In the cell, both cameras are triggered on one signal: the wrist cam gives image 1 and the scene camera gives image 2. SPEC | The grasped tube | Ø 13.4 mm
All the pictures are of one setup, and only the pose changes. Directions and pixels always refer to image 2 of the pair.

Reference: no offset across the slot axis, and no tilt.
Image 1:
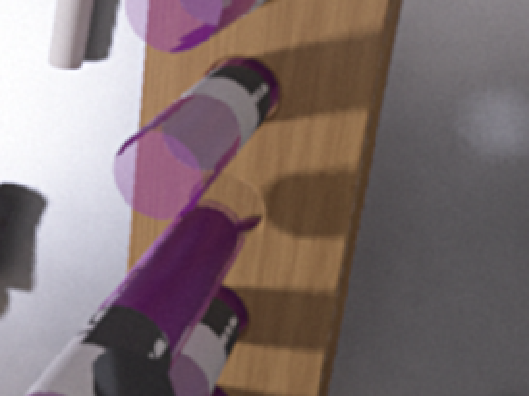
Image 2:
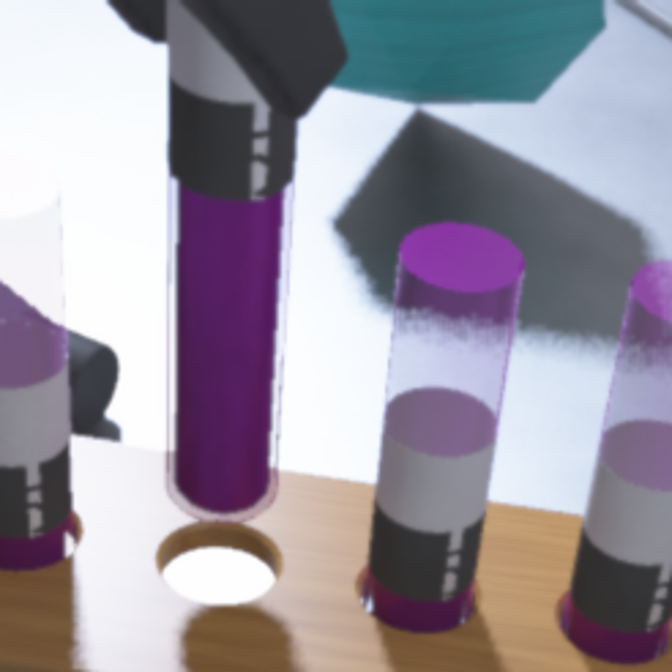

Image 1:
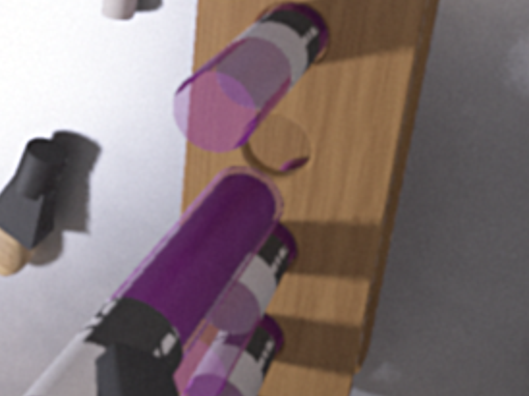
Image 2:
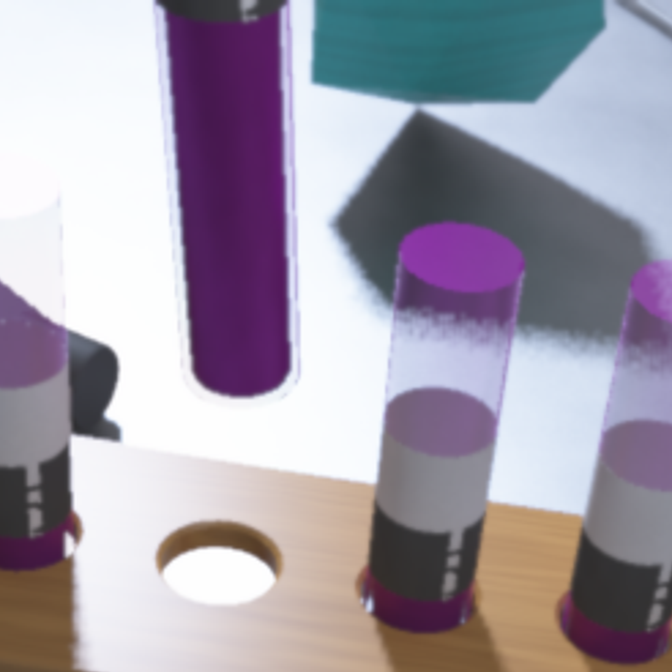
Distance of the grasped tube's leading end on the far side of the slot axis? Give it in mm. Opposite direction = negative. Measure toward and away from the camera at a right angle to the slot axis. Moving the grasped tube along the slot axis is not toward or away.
-3
